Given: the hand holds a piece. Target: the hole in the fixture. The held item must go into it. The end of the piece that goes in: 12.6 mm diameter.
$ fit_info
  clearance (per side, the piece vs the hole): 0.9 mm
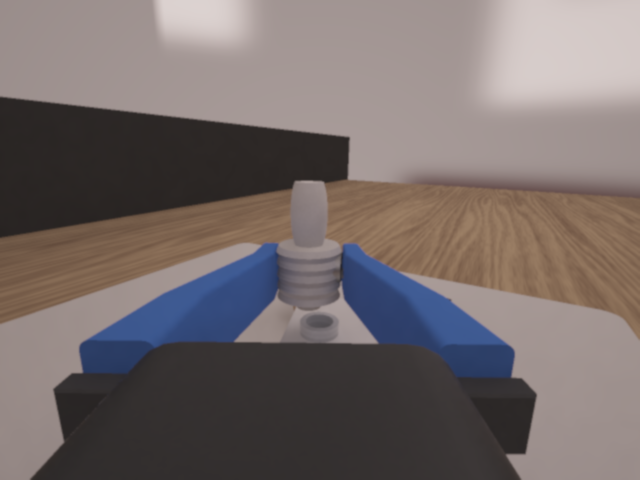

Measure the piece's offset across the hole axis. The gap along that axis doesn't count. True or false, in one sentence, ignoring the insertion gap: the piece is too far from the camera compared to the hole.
False, it is not too far from the camera.

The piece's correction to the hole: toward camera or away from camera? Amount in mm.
Away from camera, 4 mm.

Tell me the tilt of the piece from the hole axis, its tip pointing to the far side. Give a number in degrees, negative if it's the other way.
-2.1
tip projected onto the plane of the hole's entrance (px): (308,324)
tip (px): (308,305)
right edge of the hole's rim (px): (333,321)
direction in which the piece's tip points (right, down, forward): [-0.01, 0.97, 0.23]
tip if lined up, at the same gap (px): (319,302)
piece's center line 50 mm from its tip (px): (309,206)
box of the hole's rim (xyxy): [305, 314, 333, 328]

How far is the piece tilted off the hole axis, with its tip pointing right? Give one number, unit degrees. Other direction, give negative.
0.5

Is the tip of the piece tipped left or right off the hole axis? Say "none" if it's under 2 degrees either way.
none
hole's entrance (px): (319,320)
